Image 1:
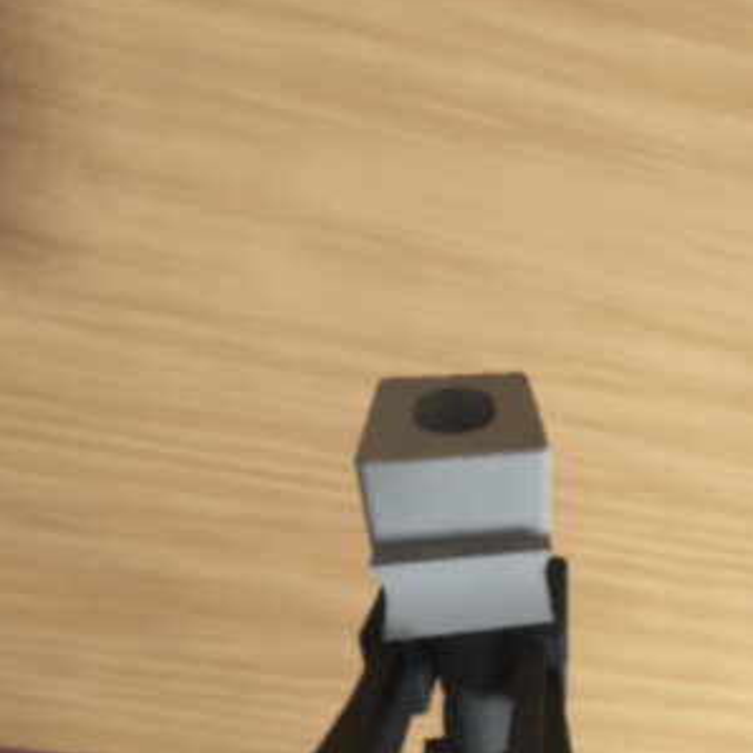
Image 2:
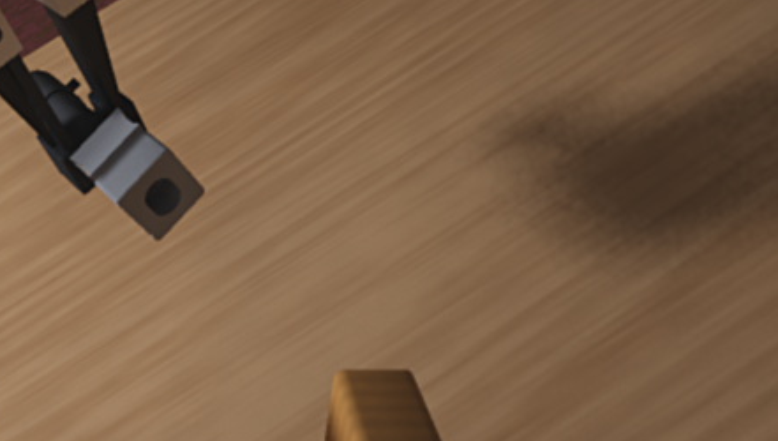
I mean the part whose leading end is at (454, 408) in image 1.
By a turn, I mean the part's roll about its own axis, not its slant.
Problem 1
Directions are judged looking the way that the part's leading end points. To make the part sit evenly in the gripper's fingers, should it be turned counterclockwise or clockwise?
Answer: Counterclockwise

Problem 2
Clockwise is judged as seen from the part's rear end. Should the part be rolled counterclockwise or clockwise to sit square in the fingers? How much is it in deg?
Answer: 11° counterclockwise

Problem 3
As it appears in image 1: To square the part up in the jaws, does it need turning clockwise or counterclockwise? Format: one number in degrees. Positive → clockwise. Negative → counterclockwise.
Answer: 11

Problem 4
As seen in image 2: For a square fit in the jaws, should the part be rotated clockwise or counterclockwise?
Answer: Clockwise
